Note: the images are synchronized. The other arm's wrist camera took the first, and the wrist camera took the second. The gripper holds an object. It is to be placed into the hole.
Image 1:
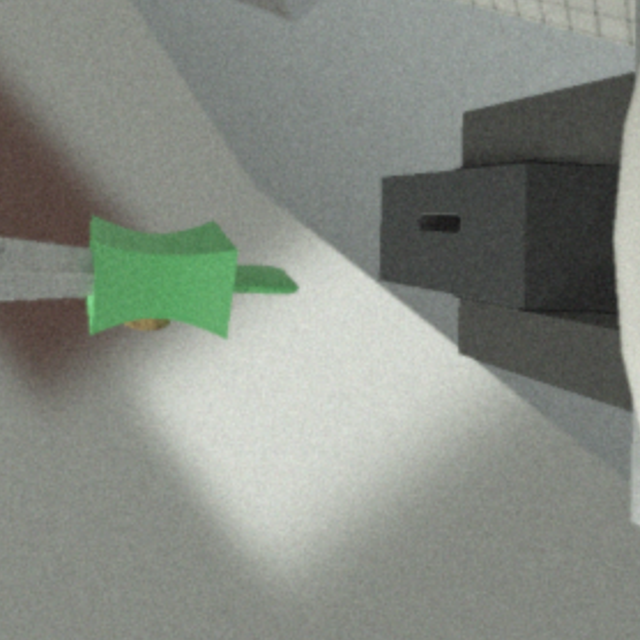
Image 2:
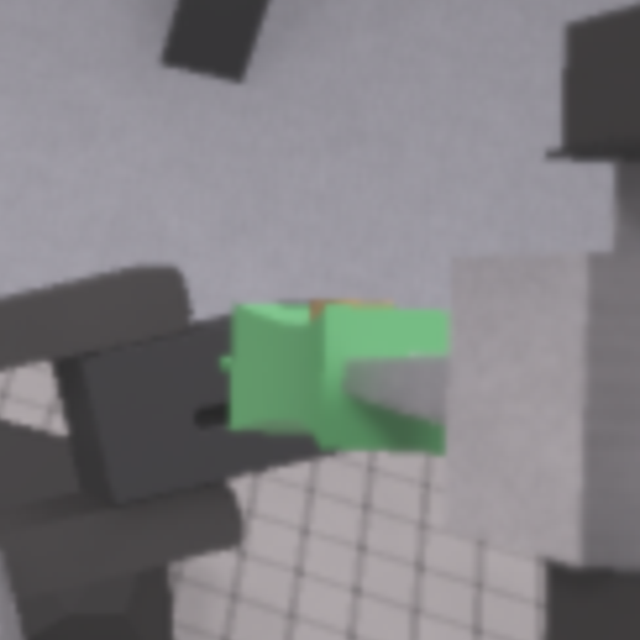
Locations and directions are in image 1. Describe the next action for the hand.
Swing the object's rear end 2.5 deg toward the viewer, pivoting on its tip. Turn it 16.2 deg anticlockwise, as seen from its rear end. Move the object 10.2 mm toward the top of the picture and 6.8 mm away from the viewer. Then guide it straight in.
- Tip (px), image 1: (289, 280)
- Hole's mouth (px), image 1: (438, 222)
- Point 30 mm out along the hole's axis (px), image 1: (264, 214)
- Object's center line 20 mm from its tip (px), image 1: (160, 274)
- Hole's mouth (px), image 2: (233, 412)
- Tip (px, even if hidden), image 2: (251, 365)
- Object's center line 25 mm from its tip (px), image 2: (365, 377)
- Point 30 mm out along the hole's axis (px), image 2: (337, 436)
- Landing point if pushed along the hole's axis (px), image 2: (165, 352)
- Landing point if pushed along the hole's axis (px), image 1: (466, 287)
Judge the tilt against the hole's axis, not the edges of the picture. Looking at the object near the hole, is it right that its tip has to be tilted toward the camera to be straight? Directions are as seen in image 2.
No
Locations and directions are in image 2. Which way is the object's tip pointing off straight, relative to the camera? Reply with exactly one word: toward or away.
toward
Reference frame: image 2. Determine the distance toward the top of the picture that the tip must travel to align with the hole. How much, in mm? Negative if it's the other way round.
-6.3
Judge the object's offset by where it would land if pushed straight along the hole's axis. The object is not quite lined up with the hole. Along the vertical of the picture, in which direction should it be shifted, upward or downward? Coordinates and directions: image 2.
Downward
